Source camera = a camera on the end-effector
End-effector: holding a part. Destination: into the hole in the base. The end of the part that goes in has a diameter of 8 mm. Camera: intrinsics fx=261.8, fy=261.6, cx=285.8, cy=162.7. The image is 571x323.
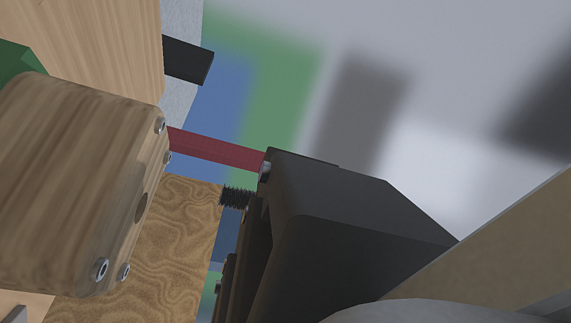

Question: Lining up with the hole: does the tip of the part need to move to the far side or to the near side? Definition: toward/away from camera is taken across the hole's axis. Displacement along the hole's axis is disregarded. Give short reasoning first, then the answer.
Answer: Tip at (219, 194), hole at (141, 207)
Gap along the axis ≈ 19.1 mm
Pushed straight in, it lands at (155, 180)
Its miss has a component of 4.7 px to the far side
Scale that way ≈ 0.86 px/mm
Offset = 4.7 / 0.86 = 5.5 mm
Answer: Near side
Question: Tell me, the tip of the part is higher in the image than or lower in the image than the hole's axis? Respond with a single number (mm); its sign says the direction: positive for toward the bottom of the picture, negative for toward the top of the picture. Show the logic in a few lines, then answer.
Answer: Tip at (219, 194), hole at (141, 207)
Gap along the axis ≈ 19.1 mm
Pushed straight in, it lands at (155, 180)
Its miss has a component of 30.1 px toward the top of the picture
Scale that way ≈ 3.65 px/mm
Offset = 30.1 / 3.65 = 8.2 mm
Answer: -8.2
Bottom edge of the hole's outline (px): (136, 224)
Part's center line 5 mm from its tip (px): (235, 198)
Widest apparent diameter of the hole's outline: 34 px
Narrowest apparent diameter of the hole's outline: 8 px
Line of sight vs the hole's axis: 77°
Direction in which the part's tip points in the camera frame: [-0.94, -0.25, -0.21]
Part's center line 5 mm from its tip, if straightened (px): (235, 198)
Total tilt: 0°
